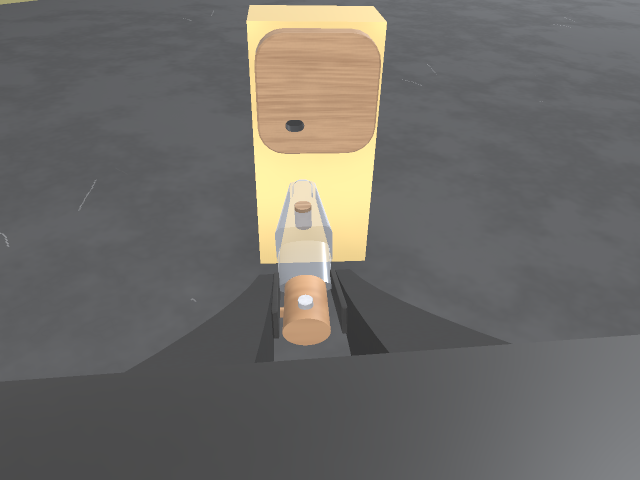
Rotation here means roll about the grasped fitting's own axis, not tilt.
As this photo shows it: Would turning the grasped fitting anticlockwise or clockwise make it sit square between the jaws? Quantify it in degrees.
0 degrees
